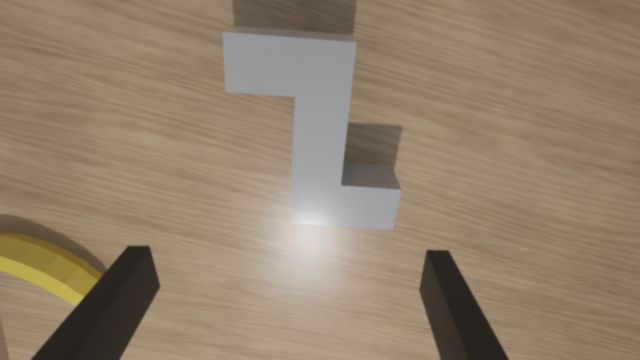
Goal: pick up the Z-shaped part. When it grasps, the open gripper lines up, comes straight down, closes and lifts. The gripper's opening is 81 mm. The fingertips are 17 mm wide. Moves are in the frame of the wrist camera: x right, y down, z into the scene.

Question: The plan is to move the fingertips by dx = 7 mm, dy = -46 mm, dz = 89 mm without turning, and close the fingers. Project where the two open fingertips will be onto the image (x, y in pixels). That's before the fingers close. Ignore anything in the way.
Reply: (241, 145) and (388, 147)

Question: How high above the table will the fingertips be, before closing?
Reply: 36 mm

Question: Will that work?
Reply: No
